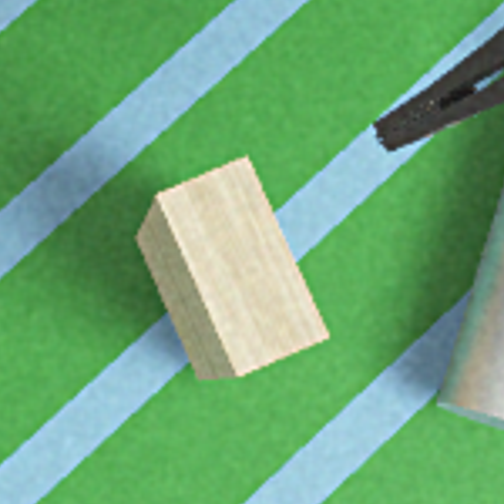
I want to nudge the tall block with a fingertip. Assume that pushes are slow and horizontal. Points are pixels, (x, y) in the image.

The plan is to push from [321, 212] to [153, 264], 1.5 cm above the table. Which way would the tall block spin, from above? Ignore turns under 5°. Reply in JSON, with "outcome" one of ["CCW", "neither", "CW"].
{"outcome": "CCW"}

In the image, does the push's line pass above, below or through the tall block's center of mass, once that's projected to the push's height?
Above it

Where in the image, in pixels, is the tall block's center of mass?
[220, 281]

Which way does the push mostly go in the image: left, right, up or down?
left
